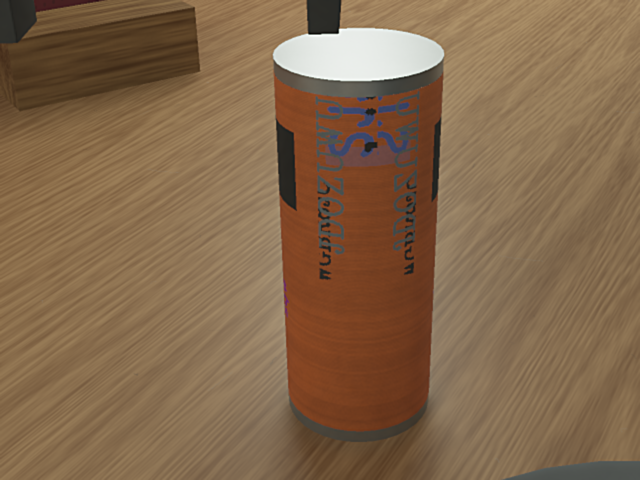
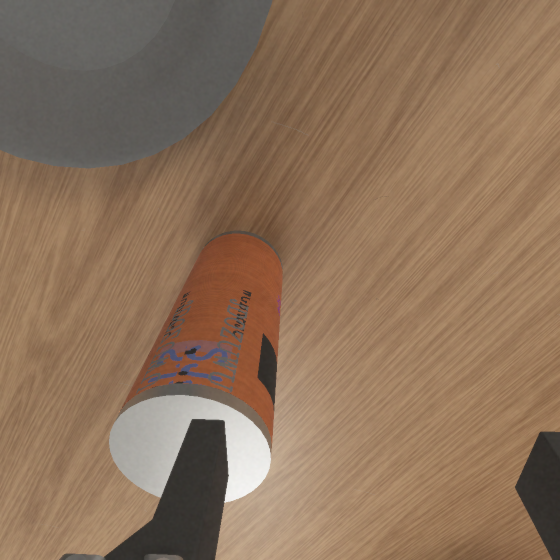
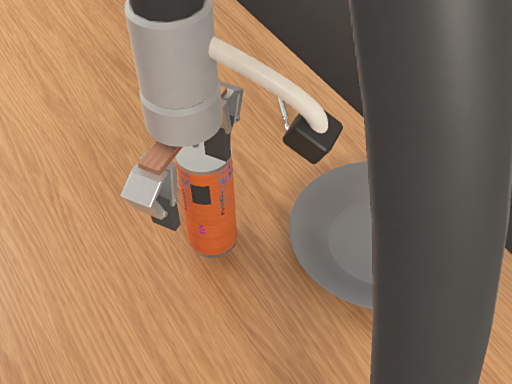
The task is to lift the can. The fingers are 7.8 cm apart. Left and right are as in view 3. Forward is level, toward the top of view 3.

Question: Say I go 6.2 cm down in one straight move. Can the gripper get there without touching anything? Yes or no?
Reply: No
